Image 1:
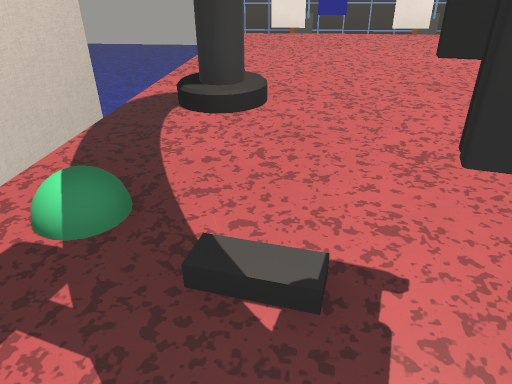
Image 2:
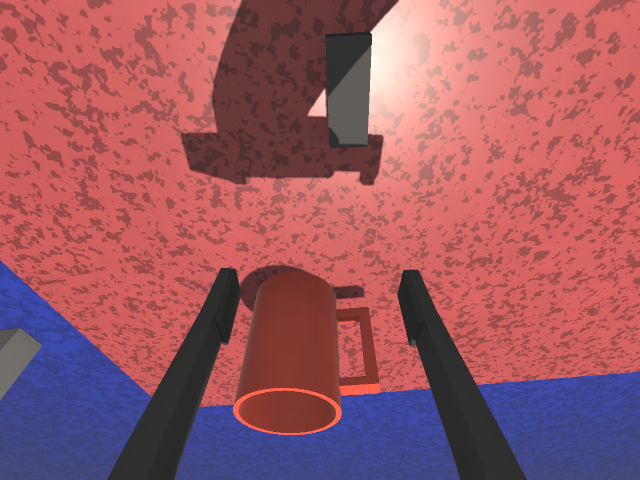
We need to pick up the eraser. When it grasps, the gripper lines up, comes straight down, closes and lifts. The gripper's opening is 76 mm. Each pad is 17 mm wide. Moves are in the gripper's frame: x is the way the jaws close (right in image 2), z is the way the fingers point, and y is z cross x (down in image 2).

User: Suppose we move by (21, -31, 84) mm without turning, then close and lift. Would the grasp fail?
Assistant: No.

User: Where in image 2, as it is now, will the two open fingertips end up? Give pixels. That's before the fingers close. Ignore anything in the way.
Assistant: (292, 147) and (415, 148)
